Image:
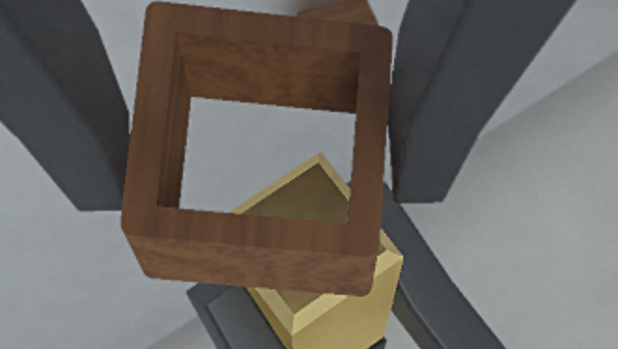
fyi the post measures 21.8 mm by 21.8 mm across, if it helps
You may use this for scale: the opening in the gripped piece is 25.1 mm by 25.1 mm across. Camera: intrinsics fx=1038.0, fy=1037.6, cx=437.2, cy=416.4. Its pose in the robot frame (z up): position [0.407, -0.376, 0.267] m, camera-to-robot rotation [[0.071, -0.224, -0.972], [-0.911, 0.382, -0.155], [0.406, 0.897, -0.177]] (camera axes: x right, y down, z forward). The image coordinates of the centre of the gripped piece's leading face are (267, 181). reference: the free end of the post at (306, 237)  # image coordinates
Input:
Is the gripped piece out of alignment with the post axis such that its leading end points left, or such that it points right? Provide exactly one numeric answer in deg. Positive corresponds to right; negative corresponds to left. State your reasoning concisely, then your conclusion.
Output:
Leading end at (267, 181)
10 mm back along its center line: (264, 153)
If it were straight, that would be at (264, 153)
The difference has a component of 0.0 px left
At about 7.1 px/mm, that's 0.0 / 7.1 = 0.0 mm
Its rear end leans asin(0.0 / 10) = 0° that way
So: 0
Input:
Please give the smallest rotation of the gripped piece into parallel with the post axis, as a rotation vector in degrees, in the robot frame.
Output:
[0, 0, 0]
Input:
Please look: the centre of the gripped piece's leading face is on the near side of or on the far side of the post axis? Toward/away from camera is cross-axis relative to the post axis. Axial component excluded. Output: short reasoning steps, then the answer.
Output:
Leading end at (267, 181), post at (306, 237)
Gap along the axis ≈ 3.6 mm
Pushed straight on, it lands at (268, 191)
Its miss has a component of 47.5 px to the far side
Scale that way ≈ 6.12 px/mm
Offset = 47.5 / 6.12 = 7.8 mm
So: Far side
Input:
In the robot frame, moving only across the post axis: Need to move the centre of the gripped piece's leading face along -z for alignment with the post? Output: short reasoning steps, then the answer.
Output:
Move right ≈ 5.3 mm, along [-0.04, -0.95, 0.32]
Move to the far side ≈ -7.8 mm, along [0.04, -0.32, -0.95]
z: 5.3 × 0.32 + -7.8 × -0.95 = 9.1 mm
So: No
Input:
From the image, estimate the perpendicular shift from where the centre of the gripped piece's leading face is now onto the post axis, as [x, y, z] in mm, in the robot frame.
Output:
[-0.5, -2.6, 9.0]
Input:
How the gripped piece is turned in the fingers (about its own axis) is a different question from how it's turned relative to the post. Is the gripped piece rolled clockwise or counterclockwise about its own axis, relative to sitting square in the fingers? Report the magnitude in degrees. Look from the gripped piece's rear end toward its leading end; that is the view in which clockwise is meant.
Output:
Clockwise, 7°
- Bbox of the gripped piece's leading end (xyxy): [141, 67, 385, 298]
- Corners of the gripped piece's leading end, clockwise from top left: (165, 67), (385, 91), (371, 298), (141, 278)
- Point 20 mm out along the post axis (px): (305, 185)
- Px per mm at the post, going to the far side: 6.2
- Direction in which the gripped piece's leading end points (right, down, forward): [-0.12, 0.19, 0.98]
